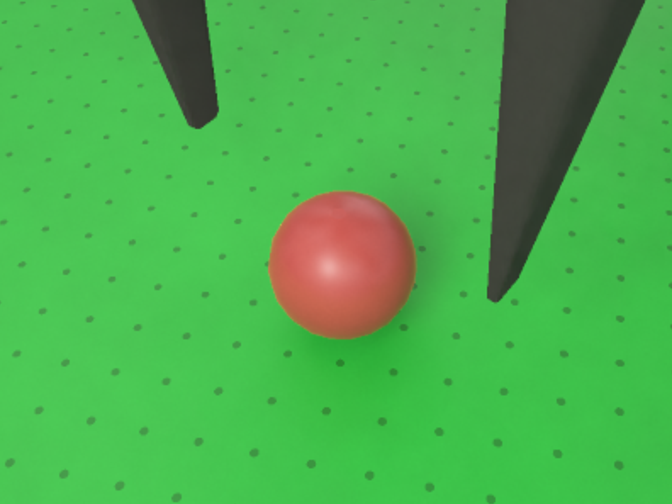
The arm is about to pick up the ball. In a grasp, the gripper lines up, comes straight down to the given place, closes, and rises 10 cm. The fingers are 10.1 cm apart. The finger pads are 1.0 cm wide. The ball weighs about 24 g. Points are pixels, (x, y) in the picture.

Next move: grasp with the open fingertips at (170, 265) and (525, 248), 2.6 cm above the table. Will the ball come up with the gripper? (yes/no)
yes
